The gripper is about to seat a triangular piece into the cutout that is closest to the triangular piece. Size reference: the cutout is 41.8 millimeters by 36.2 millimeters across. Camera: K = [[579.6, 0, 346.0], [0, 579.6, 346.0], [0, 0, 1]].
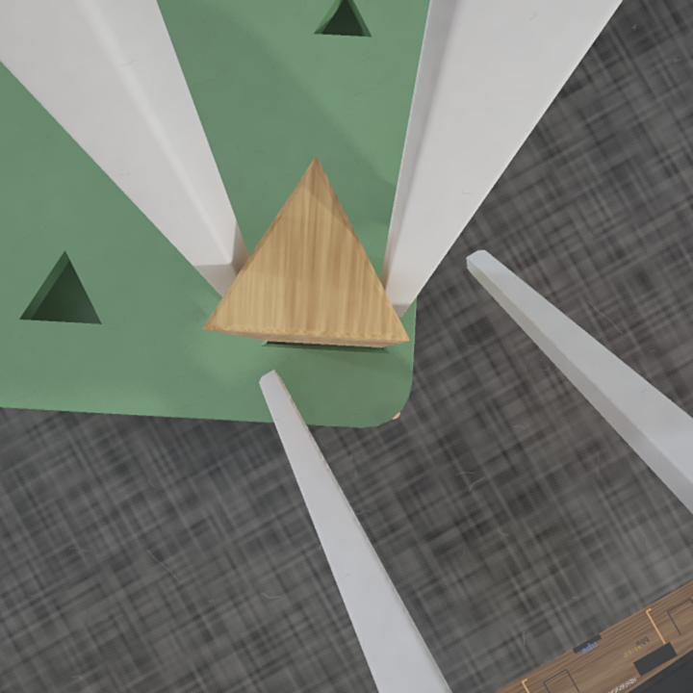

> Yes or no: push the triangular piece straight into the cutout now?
Yes. It's lined up and straight, so push it straight in.
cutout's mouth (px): (326, 312)
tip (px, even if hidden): (326, 311)
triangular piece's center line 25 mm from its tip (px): (323, 305)
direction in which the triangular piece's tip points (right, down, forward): [0.00, 0.02, 1.00]
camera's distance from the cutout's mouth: 20.4 cm
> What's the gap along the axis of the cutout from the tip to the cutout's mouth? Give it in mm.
Hard to tell from nearly end-on: roughly 0 to 19 mm. A look from the side would settle it.
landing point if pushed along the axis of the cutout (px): (327, 311)
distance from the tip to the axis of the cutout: 0 mm
